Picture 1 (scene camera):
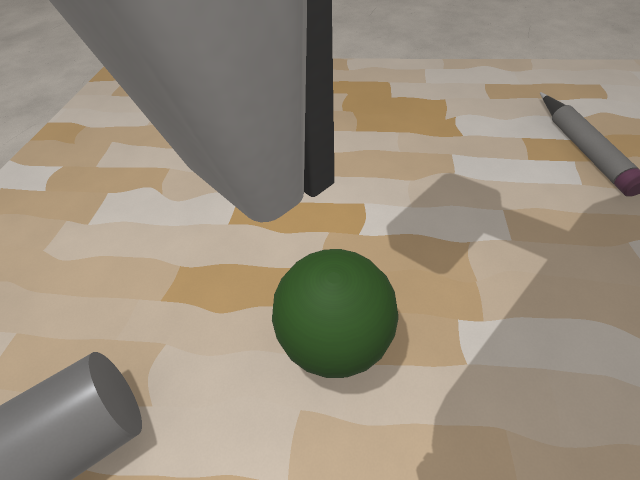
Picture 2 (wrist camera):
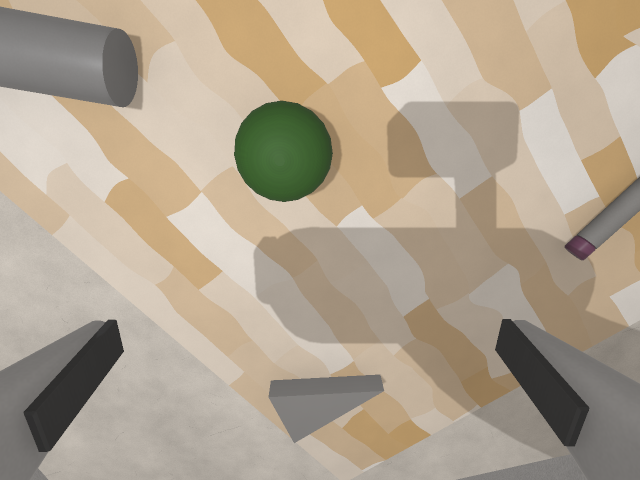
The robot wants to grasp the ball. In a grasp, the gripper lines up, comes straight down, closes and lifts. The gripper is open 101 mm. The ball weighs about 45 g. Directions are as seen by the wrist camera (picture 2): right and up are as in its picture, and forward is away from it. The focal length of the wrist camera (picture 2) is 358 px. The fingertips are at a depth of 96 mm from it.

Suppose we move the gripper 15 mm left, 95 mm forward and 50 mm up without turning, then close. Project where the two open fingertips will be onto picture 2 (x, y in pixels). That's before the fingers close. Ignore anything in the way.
[191, 193] and [381, 194]

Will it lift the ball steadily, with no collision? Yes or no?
No

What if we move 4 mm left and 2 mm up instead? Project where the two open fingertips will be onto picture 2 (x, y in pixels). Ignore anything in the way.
[104, 328] and [481, 327]

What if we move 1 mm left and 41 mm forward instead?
[179, 306] and [443, 306]
